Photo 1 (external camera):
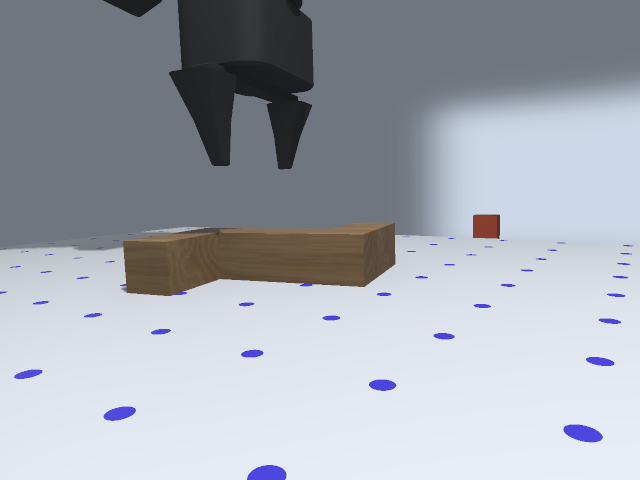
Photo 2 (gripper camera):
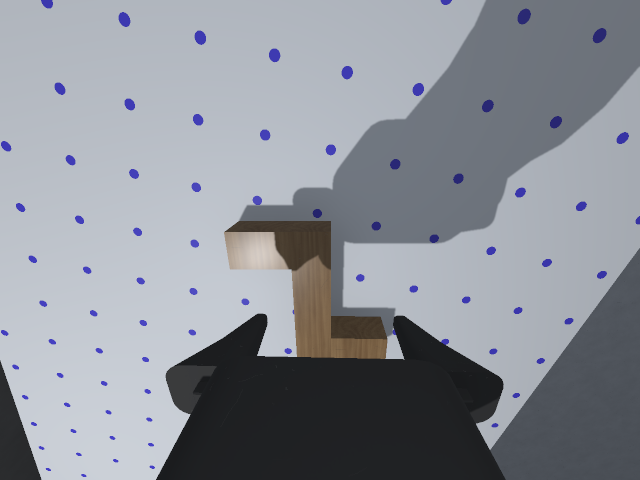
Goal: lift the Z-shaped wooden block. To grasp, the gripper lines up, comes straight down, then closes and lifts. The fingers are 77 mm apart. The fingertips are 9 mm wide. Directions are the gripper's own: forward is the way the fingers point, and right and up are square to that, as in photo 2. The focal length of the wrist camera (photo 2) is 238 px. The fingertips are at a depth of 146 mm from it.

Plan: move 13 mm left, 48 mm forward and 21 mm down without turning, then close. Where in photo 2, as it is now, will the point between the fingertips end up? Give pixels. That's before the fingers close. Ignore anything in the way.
(314, 302)

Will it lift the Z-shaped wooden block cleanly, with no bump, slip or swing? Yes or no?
Yes

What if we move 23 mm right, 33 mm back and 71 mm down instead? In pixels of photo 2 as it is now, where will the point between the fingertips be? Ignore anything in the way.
(369, 459)

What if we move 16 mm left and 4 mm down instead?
(304, 325)
